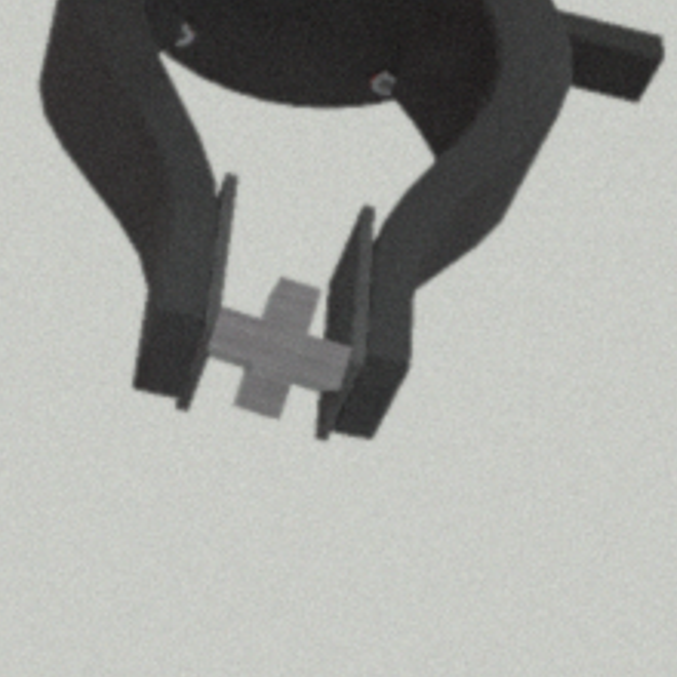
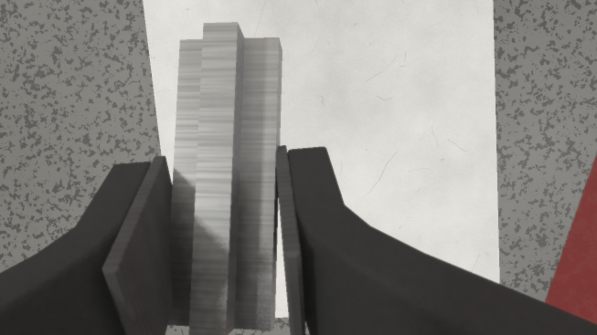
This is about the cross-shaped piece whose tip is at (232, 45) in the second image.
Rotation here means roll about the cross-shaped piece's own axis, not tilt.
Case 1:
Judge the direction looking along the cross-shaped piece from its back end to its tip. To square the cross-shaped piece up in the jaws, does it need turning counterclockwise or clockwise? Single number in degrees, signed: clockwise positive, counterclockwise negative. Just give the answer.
6
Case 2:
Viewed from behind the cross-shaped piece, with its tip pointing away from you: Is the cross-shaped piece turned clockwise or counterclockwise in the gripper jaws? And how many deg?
Counterclockwise, 6°
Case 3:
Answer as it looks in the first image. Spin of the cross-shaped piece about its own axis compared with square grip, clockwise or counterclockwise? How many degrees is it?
Clockwise, 6°
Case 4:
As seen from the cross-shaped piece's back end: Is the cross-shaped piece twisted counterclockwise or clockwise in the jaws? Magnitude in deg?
Counterclockwise, 6°
